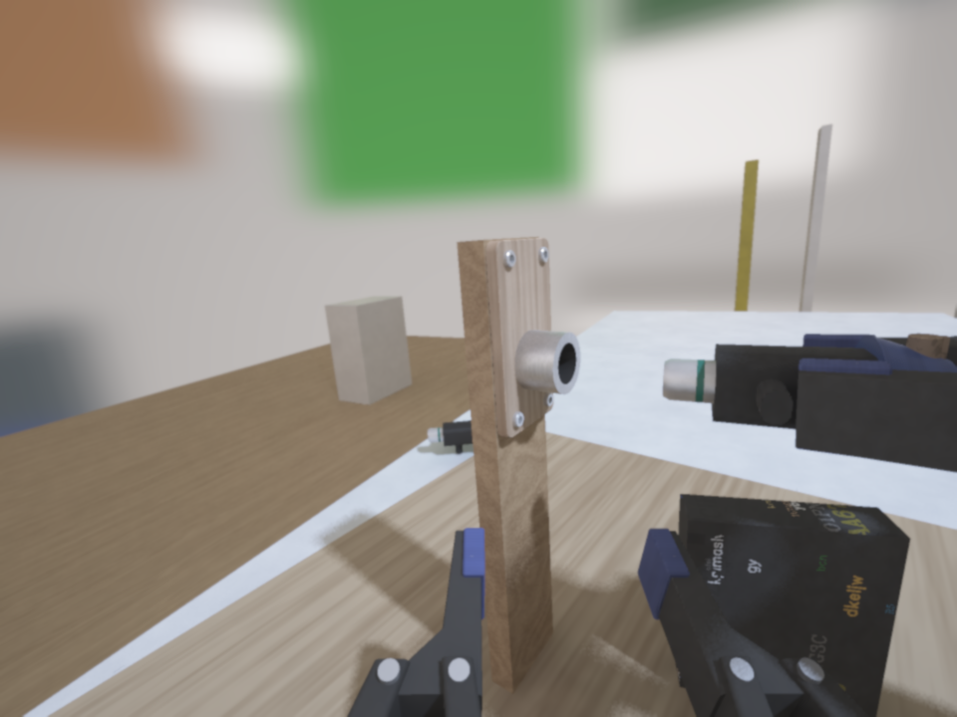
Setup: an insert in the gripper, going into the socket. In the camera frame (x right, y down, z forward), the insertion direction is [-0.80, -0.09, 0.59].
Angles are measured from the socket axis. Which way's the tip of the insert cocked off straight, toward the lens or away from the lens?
Toward
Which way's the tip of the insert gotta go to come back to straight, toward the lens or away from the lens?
Away
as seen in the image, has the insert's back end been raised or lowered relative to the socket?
it's been raised.
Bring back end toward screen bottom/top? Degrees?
Toward screen bottom, 3°
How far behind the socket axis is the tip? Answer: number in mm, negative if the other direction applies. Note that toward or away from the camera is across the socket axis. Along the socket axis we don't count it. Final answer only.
1
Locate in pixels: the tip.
(663, 378)
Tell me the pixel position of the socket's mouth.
(567, 363)
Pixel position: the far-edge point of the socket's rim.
(576, 364)
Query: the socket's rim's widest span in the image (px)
42 px
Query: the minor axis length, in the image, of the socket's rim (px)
18 px
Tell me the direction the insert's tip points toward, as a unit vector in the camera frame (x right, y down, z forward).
[-0.90, -0.05, 0.43]
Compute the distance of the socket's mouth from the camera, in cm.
14.4 cm
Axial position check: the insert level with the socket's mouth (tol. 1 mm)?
no
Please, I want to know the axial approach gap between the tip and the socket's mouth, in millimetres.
29 mm
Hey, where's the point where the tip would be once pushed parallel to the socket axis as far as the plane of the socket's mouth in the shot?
(568, 368)
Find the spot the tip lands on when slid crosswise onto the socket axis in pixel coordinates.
(663, 373)
